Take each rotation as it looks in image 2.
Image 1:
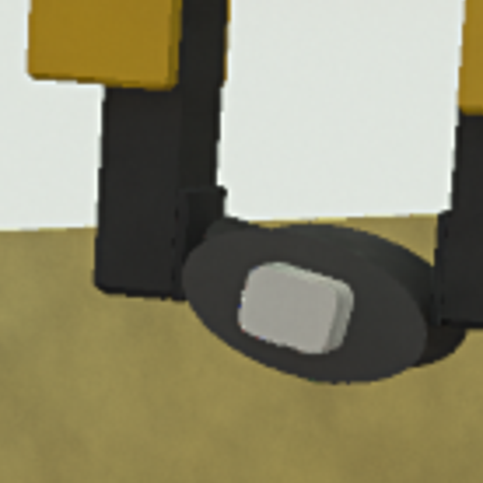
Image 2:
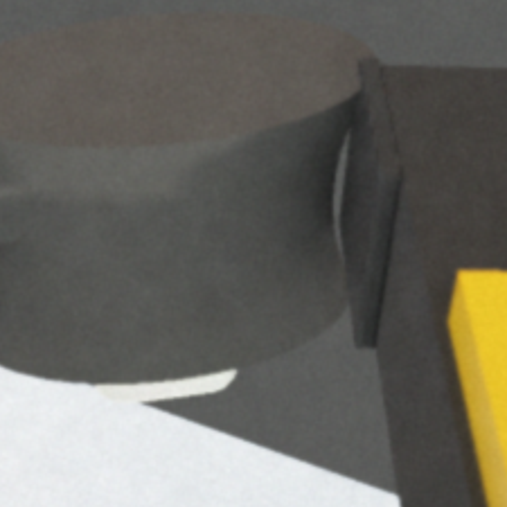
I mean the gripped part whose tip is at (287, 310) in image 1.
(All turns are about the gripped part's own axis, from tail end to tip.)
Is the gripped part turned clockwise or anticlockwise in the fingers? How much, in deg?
12° anticlockwise
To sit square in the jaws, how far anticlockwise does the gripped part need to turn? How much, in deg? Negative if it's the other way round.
-12
